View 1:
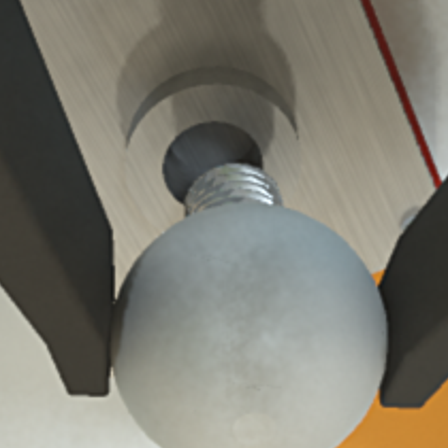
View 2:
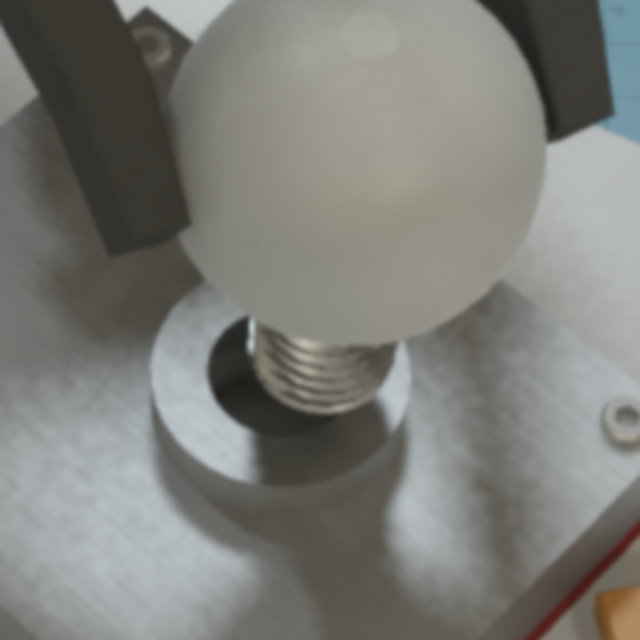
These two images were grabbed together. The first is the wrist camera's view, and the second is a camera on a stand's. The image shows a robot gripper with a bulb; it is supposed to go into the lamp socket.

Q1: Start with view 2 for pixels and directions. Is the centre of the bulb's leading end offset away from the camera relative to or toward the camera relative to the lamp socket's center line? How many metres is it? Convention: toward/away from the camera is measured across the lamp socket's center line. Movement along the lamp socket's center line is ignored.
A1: 0.0014 m toward

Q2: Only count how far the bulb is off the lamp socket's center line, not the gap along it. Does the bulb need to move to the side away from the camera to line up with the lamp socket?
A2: Yes

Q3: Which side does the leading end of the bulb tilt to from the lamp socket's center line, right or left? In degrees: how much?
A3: 1° left

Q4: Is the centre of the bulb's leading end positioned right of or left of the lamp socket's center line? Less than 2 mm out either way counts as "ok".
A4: Right

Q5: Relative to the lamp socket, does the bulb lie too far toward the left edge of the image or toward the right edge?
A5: It lies too far toward the right edge.

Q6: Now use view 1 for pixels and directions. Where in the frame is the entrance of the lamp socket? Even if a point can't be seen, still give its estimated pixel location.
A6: (212, 168)

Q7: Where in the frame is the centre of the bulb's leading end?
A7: (233, 206)

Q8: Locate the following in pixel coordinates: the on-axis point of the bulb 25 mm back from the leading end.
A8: (240, 286)

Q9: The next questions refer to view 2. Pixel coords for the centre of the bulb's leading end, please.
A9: (321, 353)

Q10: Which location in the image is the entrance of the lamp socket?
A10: (280, 372)

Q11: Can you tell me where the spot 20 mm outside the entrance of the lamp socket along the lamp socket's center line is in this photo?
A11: (289, 281)

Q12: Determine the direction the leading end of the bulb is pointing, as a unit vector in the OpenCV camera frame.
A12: [-0.03, 0.48, 0.88]

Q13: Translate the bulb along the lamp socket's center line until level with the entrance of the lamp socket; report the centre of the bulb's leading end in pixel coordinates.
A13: (317, 386)

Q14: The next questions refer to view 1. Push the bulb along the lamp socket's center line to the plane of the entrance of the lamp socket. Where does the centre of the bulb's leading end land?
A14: (231, 185)
